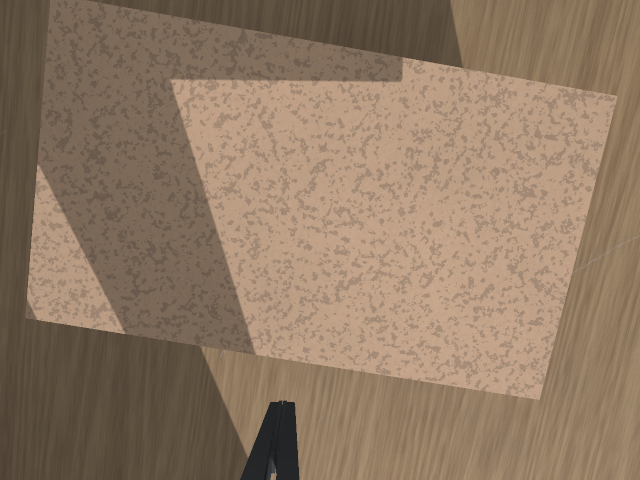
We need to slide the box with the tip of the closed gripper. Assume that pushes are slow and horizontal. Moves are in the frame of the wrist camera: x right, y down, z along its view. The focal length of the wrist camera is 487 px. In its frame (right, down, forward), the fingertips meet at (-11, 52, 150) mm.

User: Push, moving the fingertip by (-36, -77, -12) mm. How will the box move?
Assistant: It slides, and turns clockwise by about 35° (seen from above).

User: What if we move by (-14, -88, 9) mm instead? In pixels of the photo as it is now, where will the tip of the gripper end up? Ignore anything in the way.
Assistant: (242, 129)

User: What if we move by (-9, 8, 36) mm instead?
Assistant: (266, 397)

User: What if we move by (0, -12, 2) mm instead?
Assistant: (283, 369)
